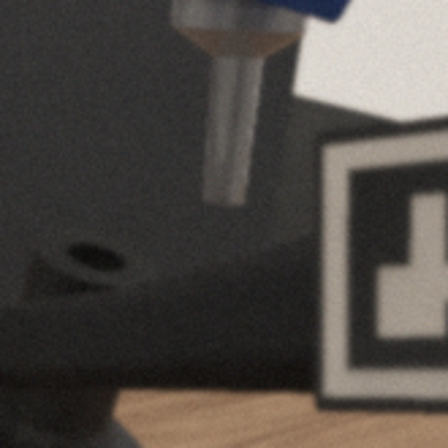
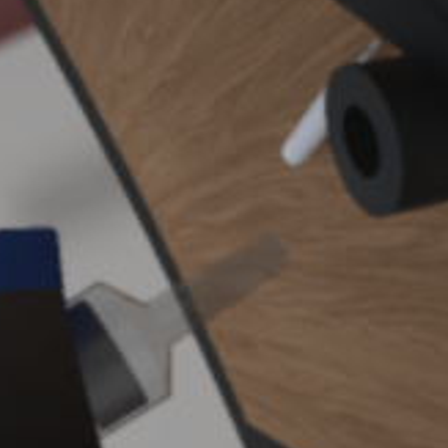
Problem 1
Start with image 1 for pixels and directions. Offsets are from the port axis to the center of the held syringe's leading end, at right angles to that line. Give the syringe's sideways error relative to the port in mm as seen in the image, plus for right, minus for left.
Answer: +11.0 mm
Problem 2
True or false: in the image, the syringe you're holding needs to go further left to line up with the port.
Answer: True
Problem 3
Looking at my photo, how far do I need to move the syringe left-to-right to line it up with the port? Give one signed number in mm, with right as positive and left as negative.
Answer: -11.0 mm
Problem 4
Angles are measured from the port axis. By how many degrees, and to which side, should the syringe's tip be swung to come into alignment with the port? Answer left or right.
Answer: 12 degrees, left
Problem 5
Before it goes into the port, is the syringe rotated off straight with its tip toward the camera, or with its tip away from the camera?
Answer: It's rotated with its tip toward the camera.
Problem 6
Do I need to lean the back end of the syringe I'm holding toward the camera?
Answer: Yes.
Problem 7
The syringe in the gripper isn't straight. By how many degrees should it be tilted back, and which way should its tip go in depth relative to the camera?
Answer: 10°, tip away from the camera
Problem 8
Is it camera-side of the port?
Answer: No.
